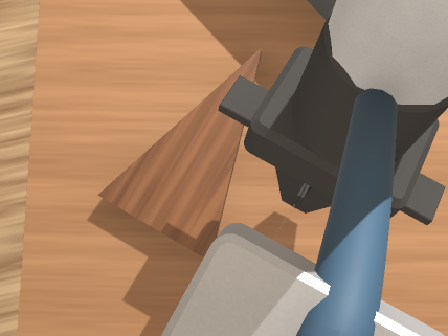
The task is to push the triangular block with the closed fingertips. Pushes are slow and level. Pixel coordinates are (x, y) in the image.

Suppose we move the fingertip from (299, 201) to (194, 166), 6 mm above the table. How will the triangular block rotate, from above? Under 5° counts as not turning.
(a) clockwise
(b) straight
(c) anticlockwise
b
